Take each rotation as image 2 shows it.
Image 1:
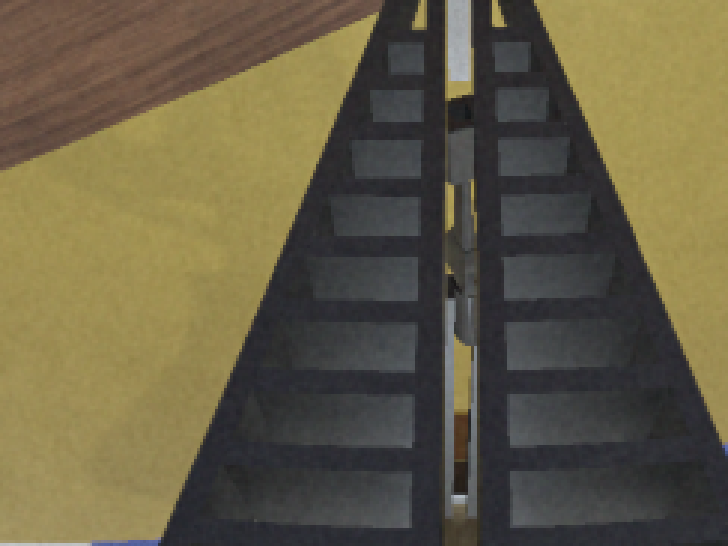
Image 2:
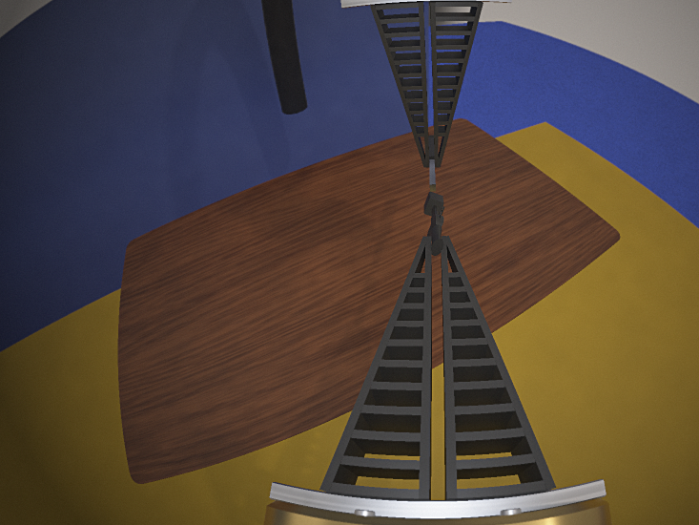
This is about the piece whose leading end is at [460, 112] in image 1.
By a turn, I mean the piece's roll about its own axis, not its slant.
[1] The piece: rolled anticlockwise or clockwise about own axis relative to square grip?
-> clockwise
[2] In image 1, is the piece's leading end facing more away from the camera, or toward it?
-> toward
